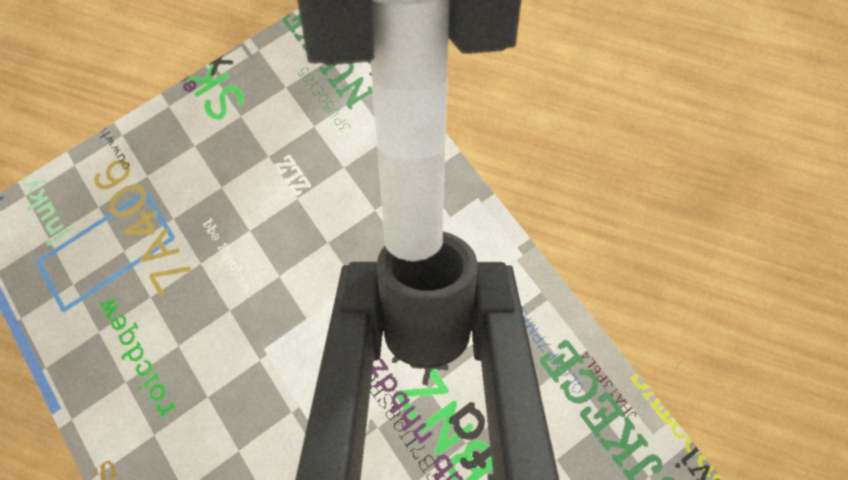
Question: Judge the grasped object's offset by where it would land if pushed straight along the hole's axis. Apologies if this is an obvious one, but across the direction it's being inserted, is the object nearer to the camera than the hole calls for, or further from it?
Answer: further
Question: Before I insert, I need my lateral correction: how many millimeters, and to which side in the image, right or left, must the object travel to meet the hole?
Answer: 3.4 mm, right
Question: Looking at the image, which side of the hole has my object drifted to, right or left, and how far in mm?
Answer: Left, 3.4 mm
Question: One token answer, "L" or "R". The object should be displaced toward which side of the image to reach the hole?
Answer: R
